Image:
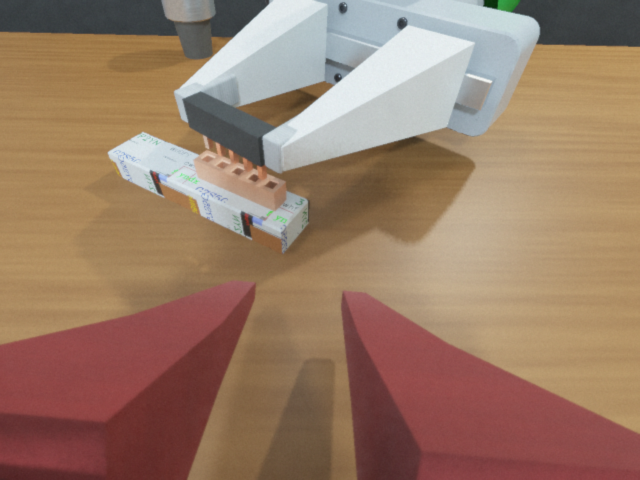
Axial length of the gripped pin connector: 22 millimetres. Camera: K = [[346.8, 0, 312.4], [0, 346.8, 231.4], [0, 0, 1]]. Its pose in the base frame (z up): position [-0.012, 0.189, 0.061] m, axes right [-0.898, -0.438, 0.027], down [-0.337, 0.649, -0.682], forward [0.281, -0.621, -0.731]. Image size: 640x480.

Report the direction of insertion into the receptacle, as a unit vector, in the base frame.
[0.00, 0.00, -1.00]

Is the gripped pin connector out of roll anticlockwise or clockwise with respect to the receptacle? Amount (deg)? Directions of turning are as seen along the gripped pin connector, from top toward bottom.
clockwise, 9°

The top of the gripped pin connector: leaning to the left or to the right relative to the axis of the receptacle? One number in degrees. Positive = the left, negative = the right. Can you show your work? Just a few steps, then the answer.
Bottom at (235, 161)
20 mm back along its center line: (227, 116)
If it were straight, that would be at (227, 116)
The difference has a component of 0.0 px to the left
At about 2.76 px/mm, that's 0.0 / 2.76 = 0.0 mm
Its top leans asin(0.0 / 20) = 0° that way
Final answer: 0

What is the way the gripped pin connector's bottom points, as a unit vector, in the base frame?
[0.00, 0.00, -1.00]

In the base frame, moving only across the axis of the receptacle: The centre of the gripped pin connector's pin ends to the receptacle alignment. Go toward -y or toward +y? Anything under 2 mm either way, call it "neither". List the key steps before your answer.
Move to the right ≈ 0.7 mm, along [-0.77, -0.64, 0.00]
Move further from the camera ≈ -5.8 mm, along [0.64, -0.77, 0.00]
y: 0.7 × -0.64 + -5.8 × -0.77 = 4.0 mm
Final answer: +y

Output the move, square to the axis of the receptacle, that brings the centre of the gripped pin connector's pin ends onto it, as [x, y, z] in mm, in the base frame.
[-4.3, 4.0, 0.0]

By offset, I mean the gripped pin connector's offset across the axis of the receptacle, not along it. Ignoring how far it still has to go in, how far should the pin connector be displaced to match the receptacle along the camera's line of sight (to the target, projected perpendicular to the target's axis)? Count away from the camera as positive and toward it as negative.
-5.8 mm

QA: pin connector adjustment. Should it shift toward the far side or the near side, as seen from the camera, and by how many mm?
Near side, 5.8 mm

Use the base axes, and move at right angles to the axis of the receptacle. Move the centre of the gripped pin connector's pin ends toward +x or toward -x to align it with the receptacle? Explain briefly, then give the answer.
Move to the right ≈ 0.7 mm, along [-0.77, -0.64, 0.00]
Move further from the camera ≈ -5.8 mm, along [0.64, -0.77, 0.00]
x: 0.7 × -0.77 + -5.8 × 0.64 = -4.3 mm
Final answer: -x

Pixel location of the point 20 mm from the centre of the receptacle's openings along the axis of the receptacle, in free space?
(230, 125)

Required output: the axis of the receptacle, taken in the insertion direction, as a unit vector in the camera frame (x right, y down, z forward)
[-0.03, 0.68, 0.73]

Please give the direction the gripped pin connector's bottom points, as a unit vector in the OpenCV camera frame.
[-0.03, 0.68, 0.73]

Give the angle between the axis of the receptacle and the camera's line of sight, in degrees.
54°

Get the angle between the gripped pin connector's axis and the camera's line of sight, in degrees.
55°

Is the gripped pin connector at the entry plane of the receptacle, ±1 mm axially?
yes

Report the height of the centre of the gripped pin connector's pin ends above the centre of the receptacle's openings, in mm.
0.2 mm

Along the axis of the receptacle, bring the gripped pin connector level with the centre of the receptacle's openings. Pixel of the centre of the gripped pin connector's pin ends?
(235, 162)

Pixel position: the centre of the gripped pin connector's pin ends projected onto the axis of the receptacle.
(238, 170)

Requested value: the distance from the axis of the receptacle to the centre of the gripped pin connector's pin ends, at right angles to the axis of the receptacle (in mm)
5.9 mm
